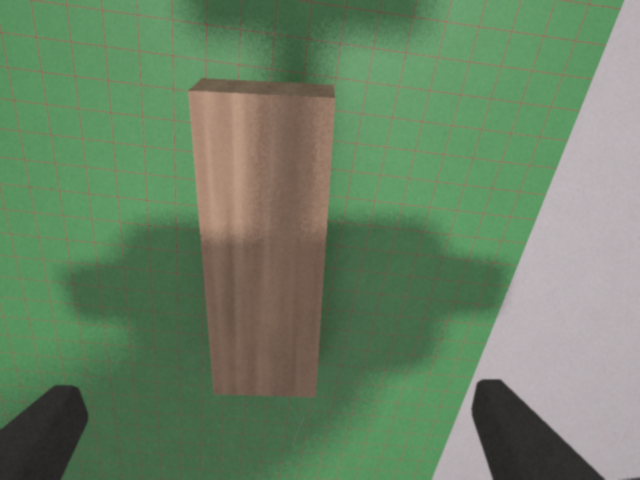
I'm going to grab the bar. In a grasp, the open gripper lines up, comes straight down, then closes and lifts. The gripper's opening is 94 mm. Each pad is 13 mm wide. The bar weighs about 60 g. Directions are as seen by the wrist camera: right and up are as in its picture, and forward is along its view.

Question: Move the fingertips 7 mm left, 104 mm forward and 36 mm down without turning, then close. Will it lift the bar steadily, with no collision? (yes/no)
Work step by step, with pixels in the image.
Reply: Open fingertips: (180, 404) and (385, 401)
Their height above the table: 9 mm
Way in: clear.
Between the pads: nothing. They close 8 mm to the side of it.
Answer: no

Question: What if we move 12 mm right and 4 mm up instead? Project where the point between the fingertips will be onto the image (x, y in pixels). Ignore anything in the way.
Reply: (330, 383)

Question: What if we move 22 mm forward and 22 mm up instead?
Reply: (285, 297)
